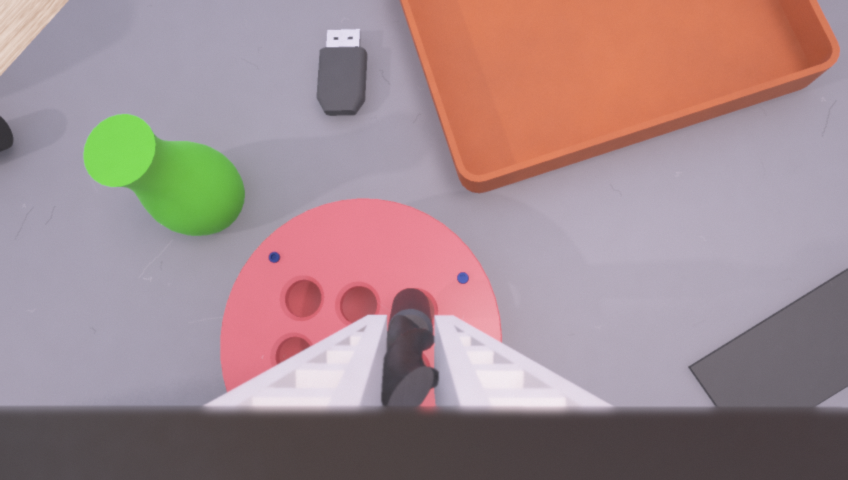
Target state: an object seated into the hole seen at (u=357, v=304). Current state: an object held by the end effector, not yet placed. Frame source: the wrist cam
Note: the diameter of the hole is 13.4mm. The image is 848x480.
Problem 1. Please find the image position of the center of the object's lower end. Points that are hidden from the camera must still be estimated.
(410, 305)
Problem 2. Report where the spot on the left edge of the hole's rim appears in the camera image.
(338, 304)
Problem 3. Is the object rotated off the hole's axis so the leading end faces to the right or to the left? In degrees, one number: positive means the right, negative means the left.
-7
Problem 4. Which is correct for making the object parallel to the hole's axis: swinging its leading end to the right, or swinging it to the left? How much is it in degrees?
right, 7 degrees
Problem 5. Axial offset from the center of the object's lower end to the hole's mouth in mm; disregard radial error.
Unclear from nearly end-on: about 2 to 23 mm. A side view would help.
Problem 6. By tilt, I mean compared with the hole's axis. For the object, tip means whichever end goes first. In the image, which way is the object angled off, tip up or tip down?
Tip up
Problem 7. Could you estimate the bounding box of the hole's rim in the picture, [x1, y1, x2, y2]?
[338, 285, 376, 324]
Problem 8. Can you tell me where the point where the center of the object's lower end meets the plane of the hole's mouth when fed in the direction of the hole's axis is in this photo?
(413, 307)
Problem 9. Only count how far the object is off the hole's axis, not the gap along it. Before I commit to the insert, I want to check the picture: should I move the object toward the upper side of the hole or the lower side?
Move it toward the upper side in the picture.
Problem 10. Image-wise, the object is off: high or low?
Low
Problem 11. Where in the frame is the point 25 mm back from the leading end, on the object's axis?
(410, 321)
